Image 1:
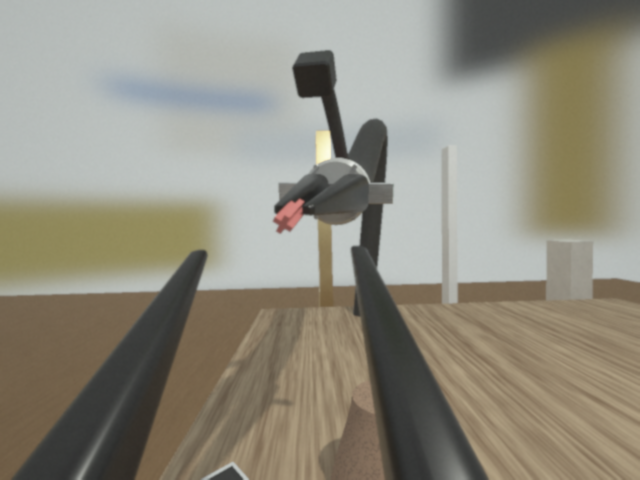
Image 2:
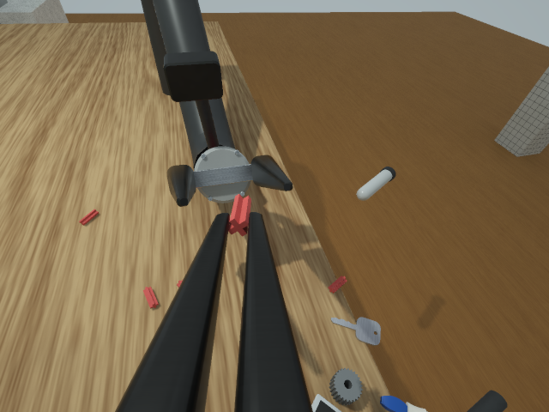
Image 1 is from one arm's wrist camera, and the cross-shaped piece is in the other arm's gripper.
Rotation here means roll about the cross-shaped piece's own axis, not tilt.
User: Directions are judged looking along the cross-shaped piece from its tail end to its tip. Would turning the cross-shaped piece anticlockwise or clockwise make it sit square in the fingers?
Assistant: clockwise
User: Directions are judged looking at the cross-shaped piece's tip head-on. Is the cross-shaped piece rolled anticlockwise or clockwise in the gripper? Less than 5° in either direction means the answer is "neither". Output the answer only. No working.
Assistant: clockwise
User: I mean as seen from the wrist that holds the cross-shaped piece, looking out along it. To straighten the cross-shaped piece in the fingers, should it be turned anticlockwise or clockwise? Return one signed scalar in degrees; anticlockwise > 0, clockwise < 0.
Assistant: -31.4
